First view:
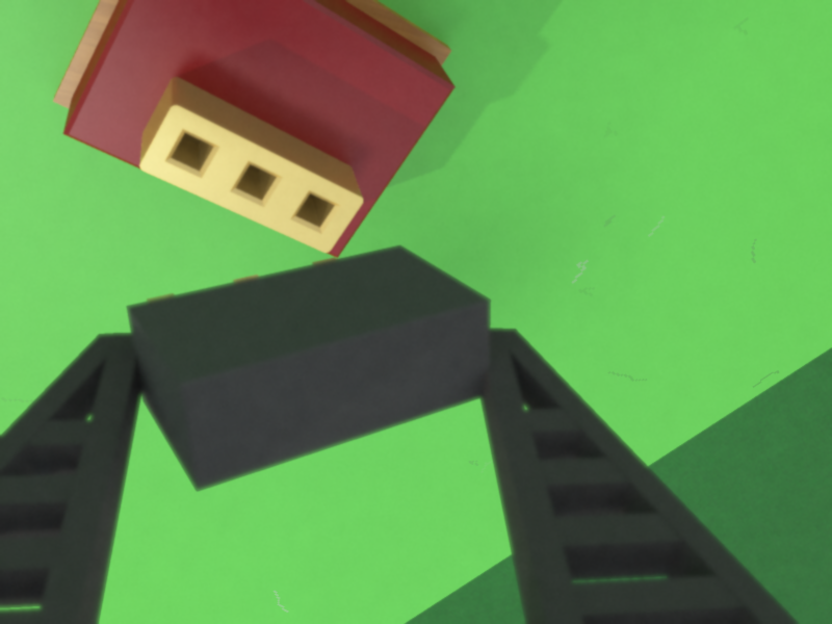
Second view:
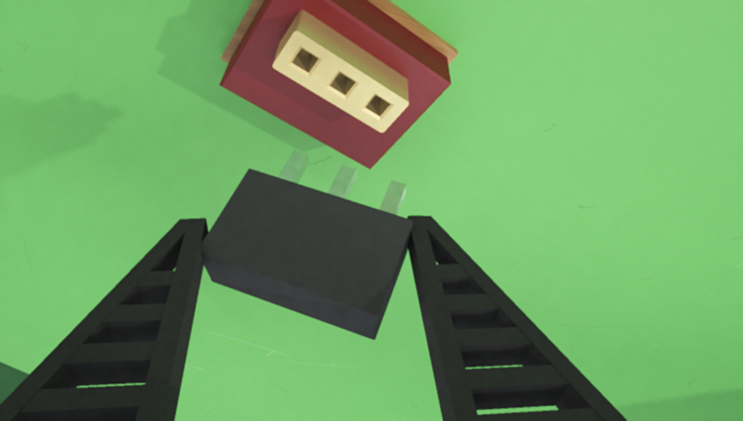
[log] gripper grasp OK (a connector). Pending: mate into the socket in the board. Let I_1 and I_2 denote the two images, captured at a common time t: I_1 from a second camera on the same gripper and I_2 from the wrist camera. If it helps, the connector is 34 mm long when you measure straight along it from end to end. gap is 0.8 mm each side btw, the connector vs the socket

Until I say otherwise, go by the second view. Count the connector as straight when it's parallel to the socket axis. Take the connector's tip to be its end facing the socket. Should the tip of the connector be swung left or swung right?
It should be swung left.
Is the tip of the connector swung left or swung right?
It's swung right.
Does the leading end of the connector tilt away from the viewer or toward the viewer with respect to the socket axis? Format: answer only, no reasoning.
Toward
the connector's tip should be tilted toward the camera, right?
no
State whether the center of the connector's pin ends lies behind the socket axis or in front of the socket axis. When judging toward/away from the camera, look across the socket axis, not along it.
Behind
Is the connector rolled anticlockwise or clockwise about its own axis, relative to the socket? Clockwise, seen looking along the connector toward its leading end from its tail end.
Anticlockwise
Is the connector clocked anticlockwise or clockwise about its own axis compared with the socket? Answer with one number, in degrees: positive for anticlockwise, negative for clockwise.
31
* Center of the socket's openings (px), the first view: [256, 184]
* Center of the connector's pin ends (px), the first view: [246, 289]
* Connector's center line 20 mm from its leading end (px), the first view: [303, 343]
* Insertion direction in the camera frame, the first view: [-0.21, -0.58, 0.78]
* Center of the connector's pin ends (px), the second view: [349, 171]
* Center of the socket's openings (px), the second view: [342, 85]
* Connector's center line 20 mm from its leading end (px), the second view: [314, 241]
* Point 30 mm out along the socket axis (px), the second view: [334, 154]
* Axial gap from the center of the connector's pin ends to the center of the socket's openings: 34.1 mm
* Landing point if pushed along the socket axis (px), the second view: [355, 91]
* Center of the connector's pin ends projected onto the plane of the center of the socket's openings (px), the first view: [233, 177]
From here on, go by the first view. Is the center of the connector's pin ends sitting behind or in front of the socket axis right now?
In front
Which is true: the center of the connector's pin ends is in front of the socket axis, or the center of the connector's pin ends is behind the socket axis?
In front
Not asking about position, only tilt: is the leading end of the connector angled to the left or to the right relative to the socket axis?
Left
